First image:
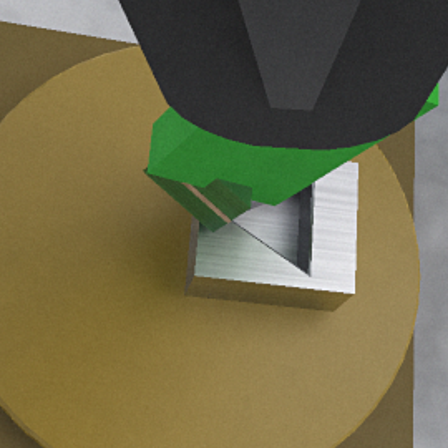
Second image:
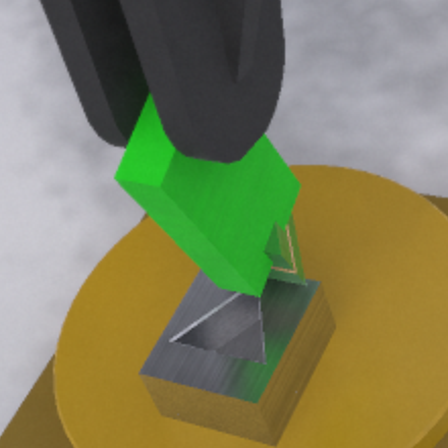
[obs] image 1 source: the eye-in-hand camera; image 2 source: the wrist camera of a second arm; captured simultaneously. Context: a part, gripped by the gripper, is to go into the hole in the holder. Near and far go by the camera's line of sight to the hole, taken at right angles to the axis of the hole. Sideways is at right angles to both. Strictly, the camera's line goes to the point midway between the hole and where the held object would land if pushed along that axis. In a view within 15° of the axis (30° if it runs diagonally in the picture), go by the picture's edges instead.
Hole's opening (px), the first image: x=280, y=216
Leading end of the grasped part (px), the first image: x=191, y=184
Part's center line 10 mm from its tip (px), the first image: x=233, y=152
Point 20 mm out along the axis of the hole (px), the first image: x=329, y=142
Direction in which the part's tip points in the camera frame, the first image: [-0.52, 0.29, 0.80]
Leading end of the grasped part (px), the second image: x=278, y=257
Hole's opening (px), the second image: x=230, y=327
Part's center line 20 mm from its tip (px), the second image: x=213, y=179
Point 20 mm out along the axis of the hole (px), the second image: x=178, y=208
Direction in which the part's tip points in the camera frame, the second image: [0.36, 0.45, 0.82]
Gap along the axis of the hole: 1.2 mm
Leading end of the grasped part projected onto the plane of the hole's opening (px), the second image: x=280, y=264
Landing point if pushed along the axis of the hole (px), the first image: x=189, y=188
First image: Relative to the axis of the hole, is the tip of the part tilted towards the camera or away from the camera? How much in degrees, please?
Towards, 6.9°
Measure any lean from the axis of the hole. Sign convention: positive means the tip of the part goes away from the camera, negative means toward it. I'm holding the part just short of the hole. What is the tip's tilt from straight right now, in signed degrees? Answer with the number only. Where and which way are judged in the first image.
-6.9
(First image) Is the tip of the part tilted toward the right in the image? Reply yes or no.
no
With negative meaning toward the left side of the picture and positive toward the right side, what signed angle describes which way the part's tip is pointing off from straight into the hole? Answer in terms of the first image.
-15.3°
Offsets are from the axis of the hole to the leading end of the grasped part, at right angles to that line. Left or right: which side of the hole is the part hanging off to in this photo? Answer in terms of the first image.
left
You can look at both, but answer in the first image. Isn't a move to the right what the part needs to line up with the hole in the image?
Yes
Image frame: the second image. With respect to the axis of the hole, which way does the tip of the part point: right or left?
Right
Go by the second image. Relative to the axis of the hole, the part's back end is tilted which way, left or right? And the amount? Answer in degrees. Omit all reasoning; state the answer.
Left, 10.6°
